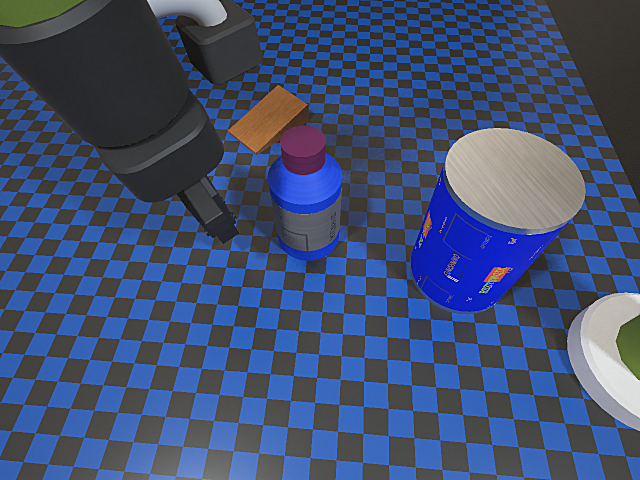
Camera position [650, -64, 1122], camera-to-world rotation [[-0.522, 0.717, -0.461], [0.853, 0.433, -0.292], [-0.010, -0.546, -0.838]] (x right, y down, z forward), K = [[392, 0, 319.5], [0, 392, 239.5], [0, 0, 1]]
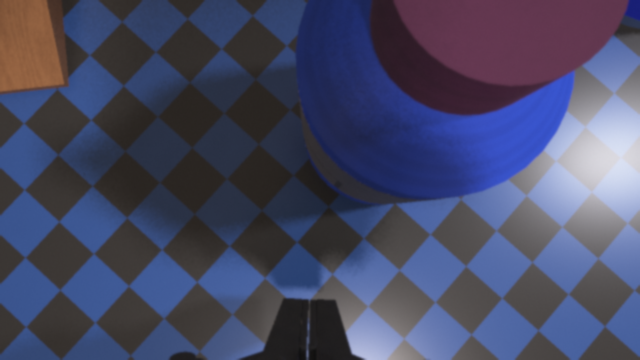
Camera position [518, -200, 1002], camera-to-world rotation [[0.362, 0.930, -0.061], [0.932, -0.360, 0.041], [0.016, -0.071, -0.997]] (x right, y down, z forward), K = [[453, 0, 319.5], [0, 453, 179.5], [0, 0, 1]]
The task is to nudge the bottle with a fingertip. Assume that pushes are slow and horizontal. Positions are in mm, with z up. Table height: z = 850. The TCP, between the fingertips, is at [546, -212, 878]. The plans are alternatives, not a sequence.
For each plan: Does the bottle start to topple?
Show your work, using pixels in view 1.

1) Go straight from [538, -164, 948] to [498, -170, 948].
Center of mass: [306, 201]
Path: [276, 190] to [304, 144]
The push is 98 mm up, and the edge of the base is 25 mm past the center of mass.
Tipping takes table friction over about 0.3, and most tables have more.
Answer: Yes

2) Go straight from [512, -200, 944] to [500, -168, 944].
Center of mass: [306, 201]
Path: [254, 146] to [306, 152]
The push is 94 mm up, and the edge of the base is 25 mm past the center of mass.
Tipping takes table friction over about 0.3, and most tables have more.
Answer: Yes

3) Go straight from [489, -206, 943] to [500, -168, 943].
Center of mass: [306, 201]
Path: [268, 123] to [305, 154]
The push is 93 mm up, and the edge of the base is 25 mm past the center of mass.
Tipping takes table friction over about 0.3, and most tables have more.
Answer: Yes
